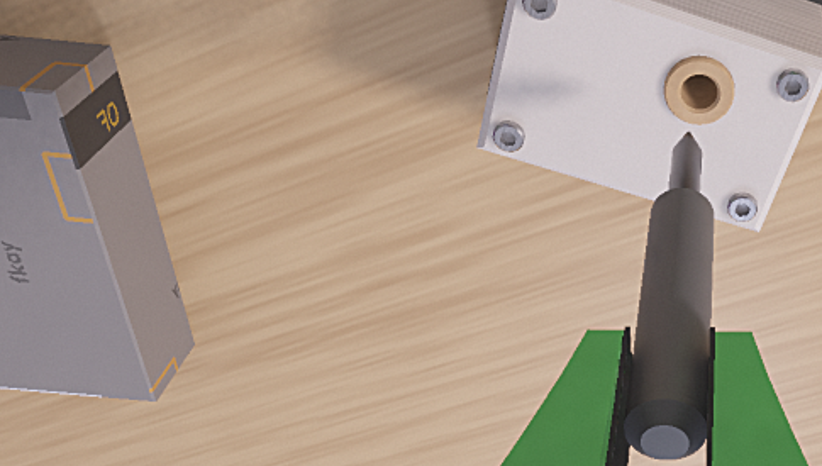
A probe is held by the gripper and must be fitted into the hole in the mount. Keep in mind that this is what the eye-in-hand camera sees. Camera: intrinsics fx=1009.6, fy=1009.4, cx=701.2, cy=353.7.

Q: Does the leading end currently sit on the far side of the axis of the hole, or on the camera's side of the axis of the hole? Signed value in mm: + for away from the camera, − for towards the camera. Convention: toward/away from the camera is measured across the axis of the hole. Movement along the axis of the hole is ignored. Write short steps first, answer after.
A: Leading end at (688, 133), hole at (699, 93)
Gap along the axis ≈ 16.6 mm
Pushed straight in, it lands at (691, 90)
Its miss has a component of 2.3 px towards the camera
Scale that way ≈ 5.31 px/mm
Offset = 2.3 / 5.31 = 0.4 mm
Answer: -0.4
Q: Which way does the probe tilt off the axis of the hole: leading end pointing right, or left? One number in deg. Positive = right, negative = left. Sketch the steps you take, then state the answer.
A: Leading end at (688, 133)
50 mm back along its center line: (674, 315)
If it were straight, that would be at (675, 314)
The difference has a component of 0.3 px left
At about 7.96 px/mm, that's 0.3 / 7.96 = 0.0 mm
Its tail end leans asin(0.0 / 50) = 0° that way
Answer: 0
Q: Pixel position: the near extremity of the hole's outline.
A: (700, 75)
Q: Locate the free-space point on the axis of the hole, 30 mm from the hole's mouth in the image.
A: (693, 176)
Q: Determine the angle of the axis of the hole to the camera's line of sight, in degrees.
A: 24
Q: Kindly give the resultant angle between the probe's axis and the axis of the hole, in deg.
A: 0
